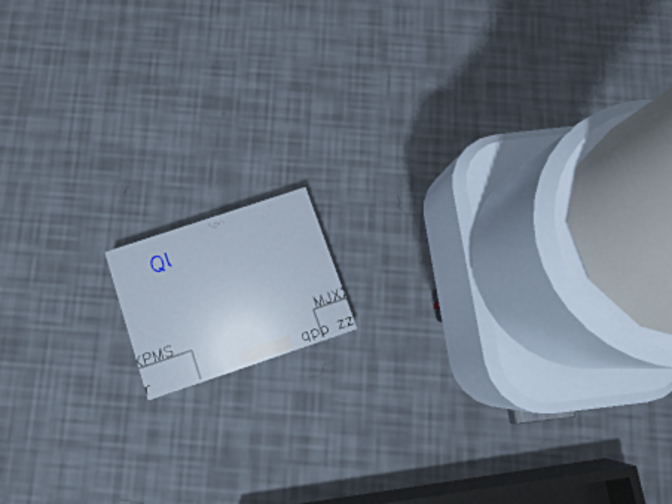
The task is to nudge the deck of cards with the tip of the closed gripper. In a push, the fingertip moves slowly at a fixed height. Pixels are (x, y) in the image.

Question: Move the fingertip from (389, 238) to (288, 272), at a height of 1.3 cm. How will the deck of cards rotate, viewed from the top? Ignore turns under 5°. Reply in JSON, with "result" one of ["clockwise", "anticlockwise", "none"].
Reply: {"result": "none"}
